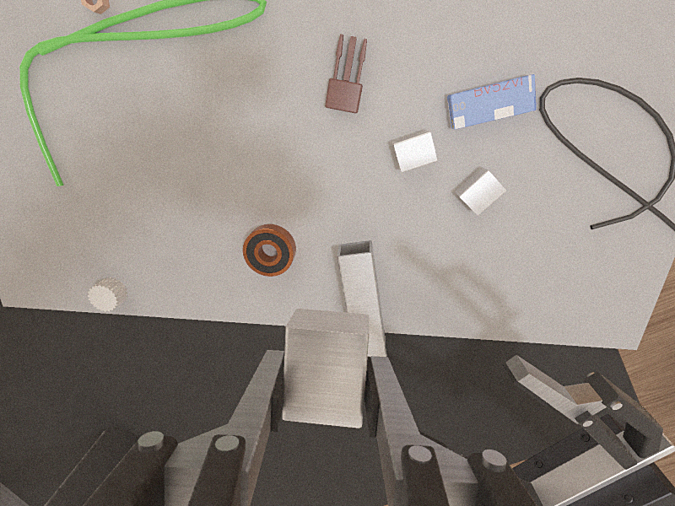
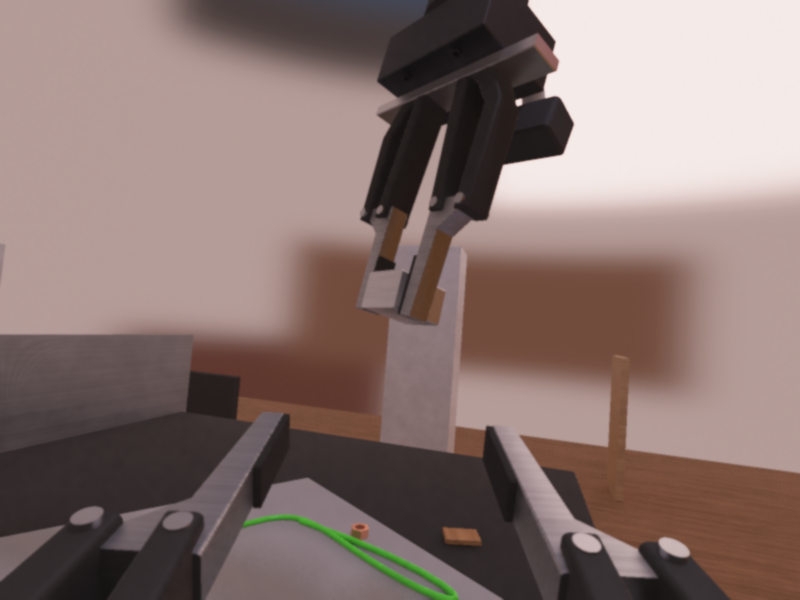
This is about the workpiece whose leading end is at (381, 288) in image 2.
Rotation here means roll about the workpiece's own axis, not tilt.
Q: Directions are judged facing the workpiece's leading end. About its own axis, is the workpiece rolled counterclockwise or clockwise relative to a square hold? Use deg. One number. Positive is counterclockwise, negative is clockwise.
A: 4.9
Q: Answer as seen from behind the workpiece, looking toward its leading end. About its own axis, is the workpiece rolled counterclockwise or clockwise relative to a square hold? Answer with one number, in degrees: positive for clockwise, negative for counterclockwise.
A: 4.9
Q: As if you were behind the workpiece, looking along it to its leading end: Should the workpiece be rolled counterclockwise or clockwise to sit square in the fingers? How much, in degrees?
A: 4.9 degrees counterclockwise
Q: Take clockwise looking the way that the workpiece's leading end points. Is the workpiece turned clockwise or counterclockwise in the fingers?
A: clockwise
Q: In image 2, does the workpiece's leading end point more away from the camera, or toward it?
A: toward
